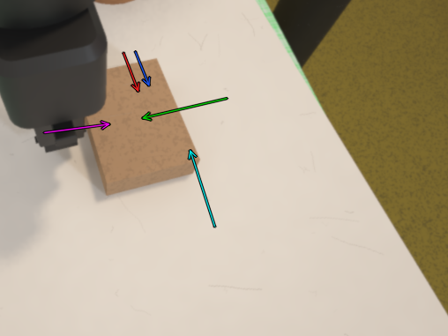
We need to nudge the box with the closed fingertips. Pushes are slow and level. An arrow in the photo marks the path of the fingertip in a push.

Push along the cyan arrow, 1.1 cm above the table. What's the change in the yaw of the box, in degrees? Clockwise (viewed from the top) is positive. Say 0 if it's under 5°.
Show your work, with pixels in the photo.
The push goes from (214, 226) to (190, 150).
In the photo, it goes mostly up.
The center of mass is at (132, 123).
The push's line passes right of the center of mass.
Pushing up, right of the center of mass, turns it counterclockwise.
Answer: -12
